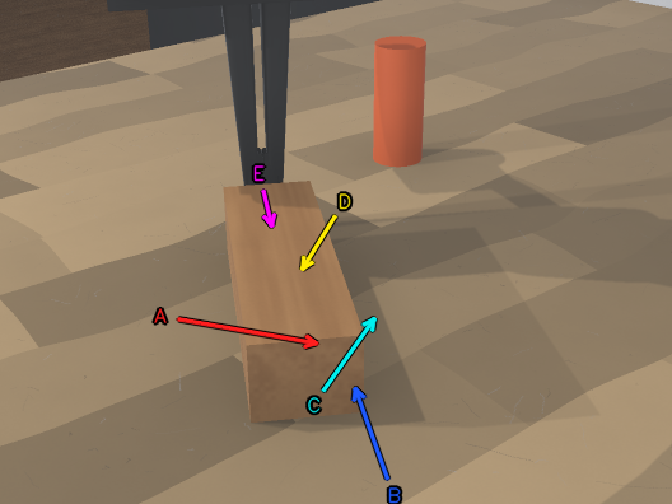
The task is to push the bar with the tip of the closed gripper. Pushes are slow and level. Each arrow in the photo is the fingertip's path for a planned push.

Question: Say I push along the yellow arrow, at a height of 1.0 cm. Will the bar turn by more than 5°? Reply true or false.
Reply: true
